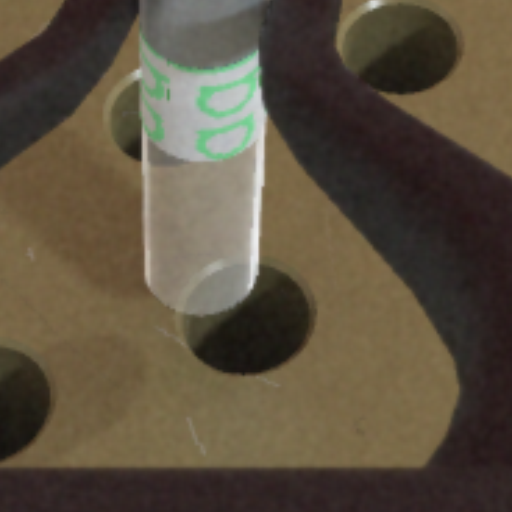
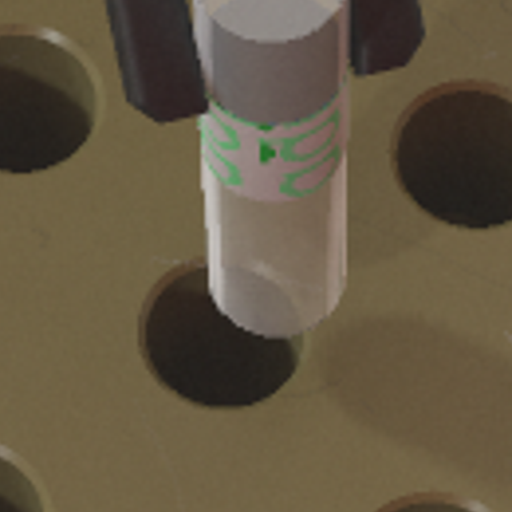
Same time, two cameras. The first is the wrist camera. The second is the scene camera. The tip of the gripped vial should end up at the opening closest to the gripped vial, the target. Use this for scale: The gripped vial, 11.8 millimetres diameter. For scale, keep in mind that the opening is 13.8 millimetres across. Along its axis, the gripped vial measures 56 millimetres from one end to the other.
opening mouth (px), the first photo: x=245, y=314
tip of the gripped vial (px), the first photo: x=201, y=271
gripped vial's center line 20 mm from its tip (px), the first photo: x=203, y=160
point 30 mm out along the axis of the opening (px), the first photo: x=229, y=152
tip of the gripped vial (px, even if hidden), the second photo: x=277, y=278
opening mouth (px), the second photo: x=224, y=332
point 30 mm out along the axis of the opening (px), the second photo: x=245, y=177
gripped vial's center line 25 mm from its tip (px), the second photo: x=274, y=152
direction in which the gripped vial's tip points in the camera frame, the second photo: [-0.07, 0.36, 0.93]
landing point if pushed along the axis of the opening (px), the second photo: x=270, y=320
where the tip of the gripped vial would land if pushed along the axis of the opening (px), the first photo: x=206, y=314
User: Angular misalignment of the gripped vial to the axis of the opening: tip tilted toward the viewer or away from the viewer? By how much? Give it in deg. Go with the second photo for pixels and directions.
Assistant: 2° away
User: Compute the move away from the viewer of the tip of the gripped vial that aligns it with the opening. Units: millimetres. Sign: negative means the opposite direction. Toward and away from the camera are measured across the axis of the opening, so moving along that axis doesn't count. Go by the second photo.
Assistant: -2
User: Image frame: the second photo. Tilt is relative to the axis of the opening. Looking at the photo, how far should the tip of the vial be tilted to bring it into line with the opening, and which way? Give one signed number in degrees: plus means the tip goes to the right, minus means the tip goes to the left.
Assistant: -4°
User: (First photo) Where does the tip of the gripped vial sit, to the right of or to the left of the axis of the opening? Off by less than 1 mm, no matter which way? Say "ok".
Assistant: left
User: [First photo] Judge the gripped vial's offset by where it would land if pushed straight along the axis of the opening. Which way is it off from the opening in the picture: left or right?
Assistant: Left
